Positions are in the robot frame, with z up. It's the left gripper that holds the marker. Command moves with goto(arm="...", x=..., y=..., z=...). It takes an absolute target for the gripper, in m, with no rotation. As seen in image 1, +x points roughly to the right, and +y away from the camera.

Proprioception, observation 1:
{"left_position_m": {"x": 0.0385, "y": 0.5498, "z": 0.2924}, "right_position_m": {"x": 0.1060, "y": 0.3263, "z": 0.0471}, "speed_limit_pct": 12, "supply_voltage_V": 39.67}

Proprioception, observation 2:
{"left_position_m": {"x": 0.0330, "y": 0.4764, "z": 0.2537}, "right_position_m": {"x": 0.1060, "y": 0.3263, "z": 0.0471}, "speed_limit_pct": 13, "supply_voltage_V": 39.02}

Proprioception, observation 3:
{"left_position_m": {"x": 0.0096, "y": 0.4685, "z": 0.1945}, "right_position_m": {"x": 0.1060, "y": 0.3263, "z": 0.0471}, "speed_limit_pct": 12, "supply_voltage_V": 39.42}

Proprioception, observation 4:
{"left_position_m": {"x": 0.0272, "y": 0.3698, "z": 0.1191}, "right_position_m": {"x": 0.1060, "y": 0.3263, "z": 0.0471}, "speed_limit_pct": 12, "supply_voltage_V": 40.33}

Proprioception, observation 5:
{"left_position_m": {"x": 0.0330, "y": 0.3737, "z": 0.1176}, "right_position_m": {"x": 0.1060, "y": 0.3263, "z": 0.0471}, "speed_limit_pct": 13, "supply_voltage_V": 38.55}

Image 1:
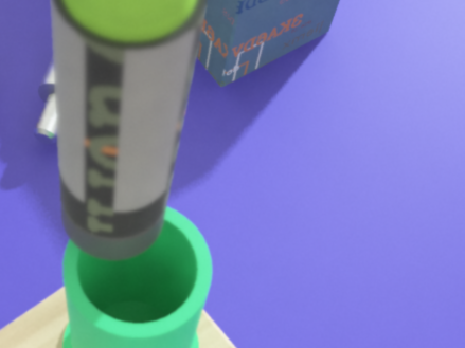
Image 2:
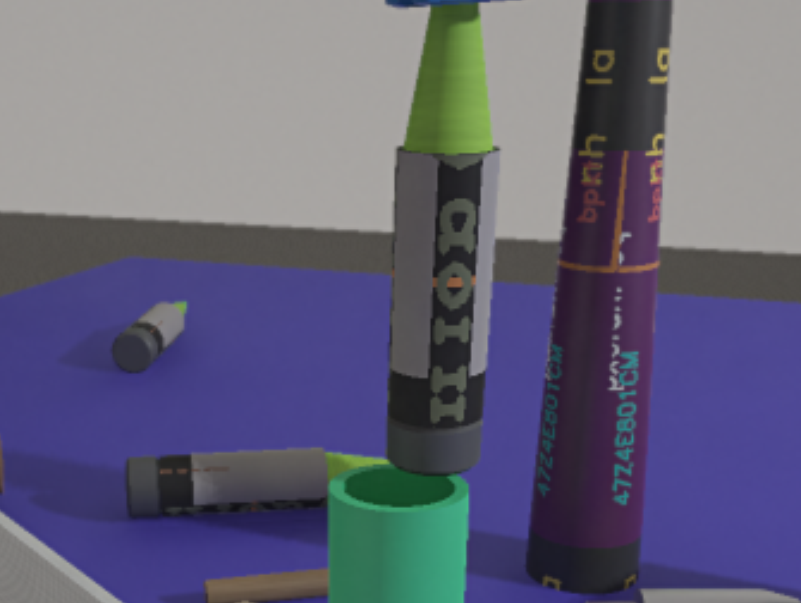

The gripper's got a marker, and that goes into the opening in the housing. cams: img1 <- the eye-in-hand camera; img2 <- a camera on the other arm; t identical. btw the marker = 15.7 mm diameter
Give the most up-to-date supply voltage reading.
38.55 V

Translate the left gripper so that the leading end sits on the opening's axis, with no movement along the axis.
goto(arm="left", x=0.0373, y=0.3666, z=0.1176)

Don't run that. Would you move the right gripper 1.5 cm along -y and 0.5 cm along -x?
goto(arm="right", x=0.1010, y=0.3113, z=0.0471)
